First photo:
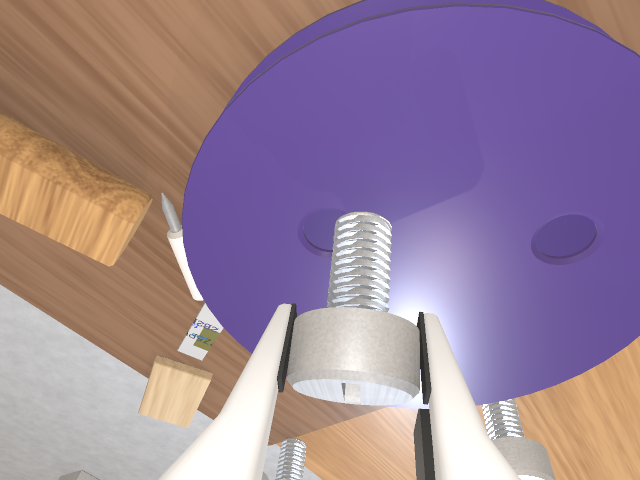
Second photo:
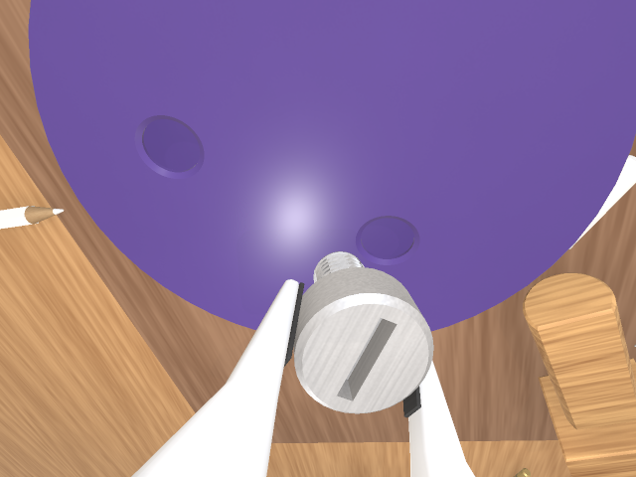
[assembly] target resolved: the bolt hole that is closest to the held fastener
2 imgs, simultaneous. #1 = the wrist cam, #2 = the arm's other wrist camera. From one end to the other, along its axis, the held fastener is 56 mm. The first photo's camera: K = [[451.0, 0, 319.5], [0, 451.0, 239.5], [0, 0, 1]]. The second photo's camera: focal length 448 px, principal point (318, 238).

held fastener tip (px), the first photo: (363, 225)
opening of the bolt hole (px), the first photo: (329, 233)
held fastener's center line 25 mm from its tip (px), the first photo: (358, 292)
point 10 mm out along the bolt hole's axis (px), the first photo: (326, 250)
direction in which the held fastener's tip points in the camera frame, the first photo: [0.10, -0.87, 0.48]
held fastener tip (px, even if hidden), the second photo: (339, 274)
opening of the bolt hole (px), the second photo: (387, 241)
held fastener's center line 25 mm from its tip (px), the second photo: (348, 305)
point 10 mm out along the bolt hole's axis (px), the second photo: (387, 258)
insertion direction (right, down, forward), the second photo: [0.10, -0.62, 0.78]
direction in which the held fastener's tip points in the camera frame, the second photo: [-0.08, -0.33, 0.94]
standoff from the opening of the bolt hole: 12.8 mm
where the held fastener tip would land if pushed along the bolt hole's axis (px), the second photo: (341, 252)
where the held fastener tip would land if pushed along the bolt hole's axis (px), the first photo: (364, 204)

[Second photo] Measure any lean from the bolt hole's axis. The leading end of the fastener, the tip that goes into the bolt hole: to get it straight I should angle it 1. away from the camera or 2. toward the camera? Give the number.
2

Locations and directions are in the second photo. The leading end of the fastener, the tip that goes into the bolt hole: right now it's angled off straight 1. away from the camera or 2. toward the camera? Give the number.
1

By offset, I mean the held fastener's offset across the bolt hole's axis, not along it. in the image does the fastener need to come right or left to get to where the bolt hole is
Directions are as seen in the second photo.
right

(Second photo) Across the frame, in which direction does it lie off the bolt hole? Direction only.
left

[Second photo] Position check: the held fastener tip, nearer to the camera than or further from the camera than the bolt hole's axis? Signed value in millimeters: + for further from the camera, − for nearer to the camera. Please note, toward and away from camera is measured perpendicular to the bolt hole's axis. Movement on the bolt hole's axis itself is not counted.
+6.6

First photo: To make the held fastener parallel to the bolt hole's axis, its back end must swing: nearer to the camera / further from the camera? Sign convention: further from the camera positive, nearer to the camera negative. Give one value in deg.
-22

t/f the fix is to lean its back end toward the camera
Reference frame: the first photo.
true
